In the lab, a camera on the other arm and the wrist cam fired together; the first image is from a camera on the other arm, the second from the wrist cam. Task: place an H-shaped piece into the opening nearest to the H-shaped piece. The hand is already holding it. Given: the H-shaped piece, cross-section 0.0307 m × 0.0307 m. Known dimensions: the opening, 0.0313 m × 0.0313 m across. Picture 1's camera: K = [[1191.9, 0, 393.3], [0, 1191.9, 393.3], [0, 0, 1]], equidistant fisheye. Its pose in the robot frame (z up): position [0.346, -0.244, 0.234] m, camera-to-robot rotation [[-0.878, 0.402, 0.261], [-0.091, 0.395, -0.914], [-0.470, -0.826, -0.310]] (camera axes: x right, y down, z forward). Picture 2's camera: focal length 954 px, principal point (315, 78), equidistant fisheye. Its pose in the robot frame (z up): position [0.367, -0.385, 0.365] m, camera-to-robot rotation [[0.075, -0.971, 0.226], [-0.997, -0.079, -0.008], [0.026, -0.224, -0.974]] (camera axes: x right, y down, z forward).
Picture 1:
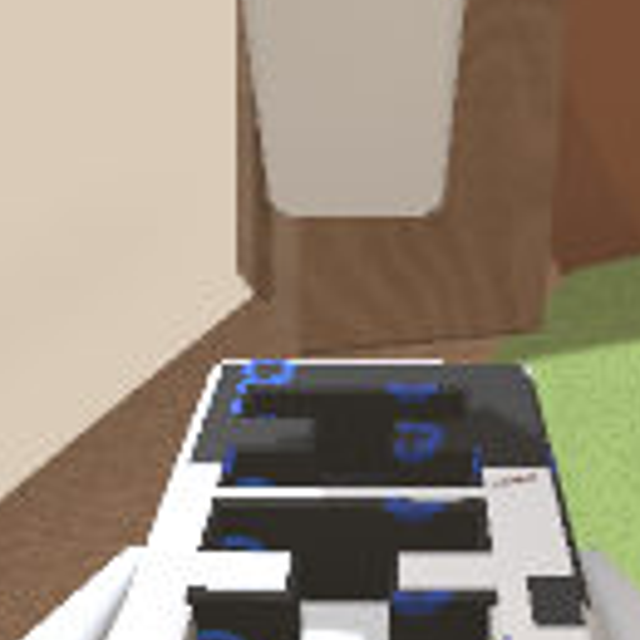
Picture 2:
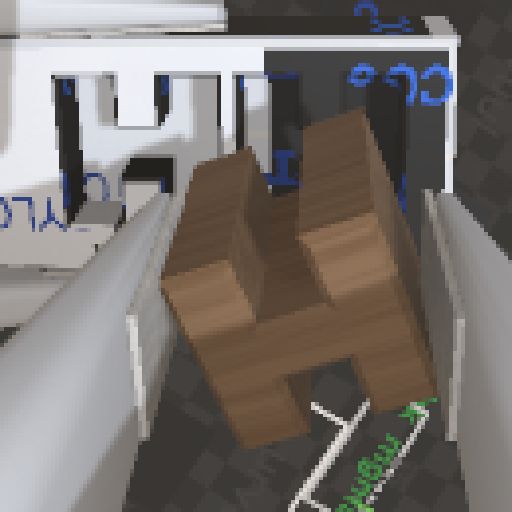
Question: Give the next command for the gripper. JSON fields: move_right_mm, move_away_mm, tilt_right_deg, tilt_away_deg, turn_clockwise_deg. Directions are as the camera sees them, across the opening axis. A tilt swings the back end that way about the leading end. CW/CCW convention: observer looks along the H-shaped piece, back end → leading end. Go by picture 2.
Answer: {"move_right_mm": 1.8, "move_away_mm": -3.8, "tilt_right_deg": 0, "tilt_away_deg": -2, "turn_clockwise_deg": 20}

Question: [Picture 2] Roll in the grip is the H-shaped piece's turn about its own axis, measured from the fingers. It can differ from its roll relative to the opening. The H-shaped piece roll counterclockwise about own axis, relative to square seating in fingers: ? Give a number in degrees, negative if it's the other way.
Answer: 20

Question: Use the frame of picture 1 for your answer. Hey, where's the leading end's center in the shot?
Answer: (381, 305)

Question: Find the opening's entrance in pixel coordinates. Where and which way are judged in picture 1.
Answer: (354, 430)

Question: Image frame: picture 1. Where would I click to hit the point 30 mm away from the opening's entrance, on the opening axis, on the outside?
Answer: (351, 214)

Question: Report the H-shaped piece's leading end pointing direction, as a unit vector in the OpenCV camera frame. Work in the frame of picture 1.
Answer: [-0.03, 0.92, 0.40]

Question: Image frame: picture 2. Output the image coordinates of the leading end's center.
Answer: (309, 210)

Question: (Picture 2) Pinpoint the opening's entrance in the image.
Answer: (321, 155)

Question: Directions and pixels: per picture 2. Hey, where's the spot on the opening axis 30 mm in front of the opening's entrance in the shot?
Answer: (319, 217)

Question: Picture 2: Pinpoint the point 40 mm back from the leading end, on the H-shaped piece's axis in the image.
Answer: (304, 331)

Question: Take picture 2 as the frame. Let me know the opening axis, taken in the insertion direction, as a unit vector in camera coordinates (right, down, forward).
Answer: [0.01, -0.26, 0.97]

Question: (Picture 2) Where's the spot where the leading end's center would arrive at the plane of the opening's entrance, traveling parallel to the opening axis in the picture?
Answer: (311, 173)

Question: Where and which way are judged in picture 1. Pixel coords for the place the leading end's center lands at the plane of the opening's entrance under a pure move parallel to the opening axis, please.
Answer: (381, 436)

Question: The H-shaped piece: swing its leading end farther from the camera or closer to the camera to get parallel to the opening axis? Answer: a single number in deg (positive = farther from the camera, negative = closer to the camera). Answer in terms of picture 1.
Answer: 0
